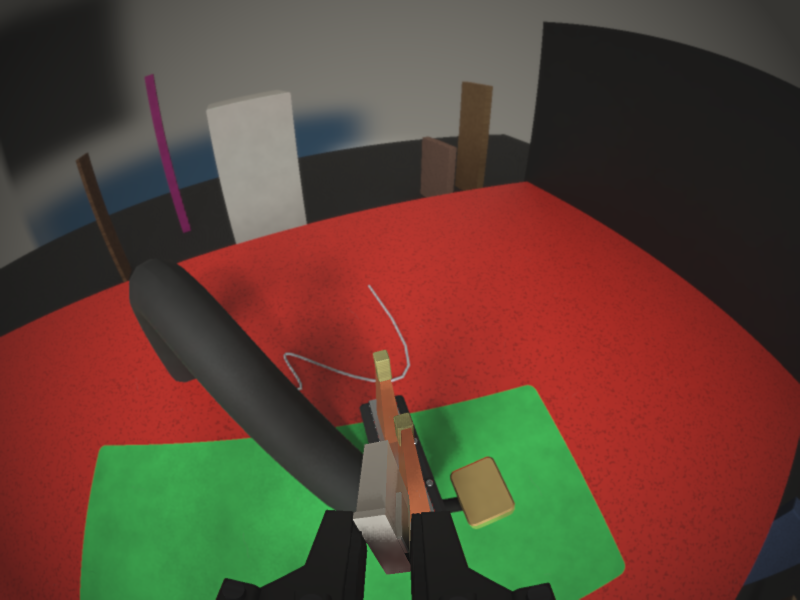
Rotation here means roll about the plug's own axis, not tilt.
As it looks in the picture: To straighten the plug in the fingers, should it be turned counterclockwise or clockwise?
clockwise
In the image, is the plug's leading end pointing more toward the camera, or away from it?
away
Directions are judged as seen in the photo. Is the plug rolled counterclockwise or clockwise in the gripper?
counterclockwise
